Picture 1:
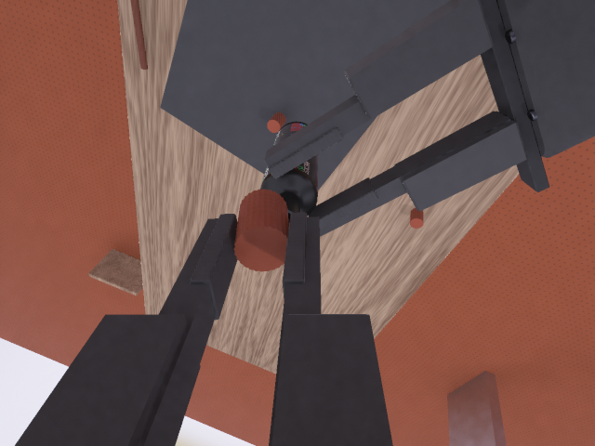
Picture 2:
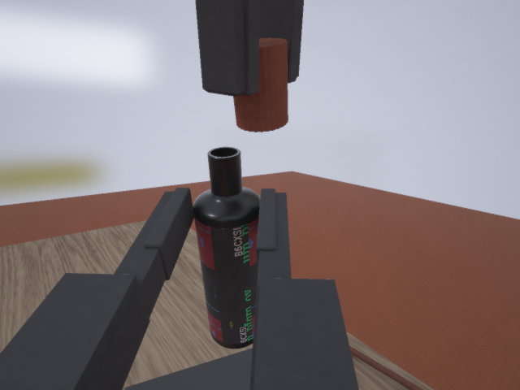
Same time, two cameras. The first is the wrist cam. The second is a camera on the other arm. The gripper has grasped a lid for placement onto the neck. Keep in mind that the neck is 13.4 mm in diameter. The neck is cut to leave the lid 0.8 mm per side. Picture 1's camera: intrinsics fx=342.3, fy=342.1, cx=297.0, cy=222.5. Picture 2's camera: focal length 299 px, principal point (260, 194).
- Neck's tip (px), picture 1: (284, 222)
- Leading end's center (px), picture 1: (263, 210)
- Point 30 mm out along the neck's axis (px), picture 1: (278, 264)
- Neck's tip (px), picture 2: (224, 152)
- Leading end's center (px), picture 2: (262, 121)
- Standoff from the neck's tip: 13 mm
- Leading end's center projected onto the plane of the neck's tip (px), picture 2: (262, 153)
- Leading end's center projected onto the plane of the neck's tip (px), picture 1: (267, 195)
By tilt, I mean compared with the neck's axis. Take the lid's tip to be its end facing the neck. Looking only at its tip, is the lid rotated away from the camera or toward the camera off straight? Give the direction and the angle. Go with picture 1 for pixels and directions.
Away from the camera, 3°
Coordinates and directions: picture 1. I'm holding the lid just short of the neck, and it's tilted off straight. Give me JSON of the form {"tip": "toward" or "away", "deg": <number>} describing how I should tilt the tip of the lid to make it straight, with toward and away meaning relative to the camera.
{"tip": "toward", "deg": 3}
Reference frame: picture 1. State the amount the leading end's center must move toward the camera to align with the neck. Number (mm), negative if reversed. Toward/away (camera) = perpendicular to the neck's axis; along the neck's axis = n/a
-12
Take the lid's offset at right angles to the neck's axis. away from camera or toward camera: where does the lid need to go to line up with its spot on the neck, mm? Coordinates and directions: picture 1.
away from camera, 12 mm
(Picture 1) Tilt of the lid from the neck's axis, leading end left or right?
Left
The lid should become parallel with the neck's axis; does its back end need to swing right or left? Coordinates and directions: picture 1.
Left
